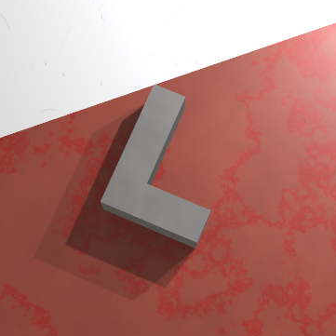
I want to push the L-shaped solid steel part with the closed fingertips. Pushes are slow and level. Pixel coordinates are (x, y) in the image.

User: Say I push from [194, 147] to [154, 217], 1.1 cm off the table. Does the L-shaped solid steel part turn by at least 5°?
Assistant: Yes.
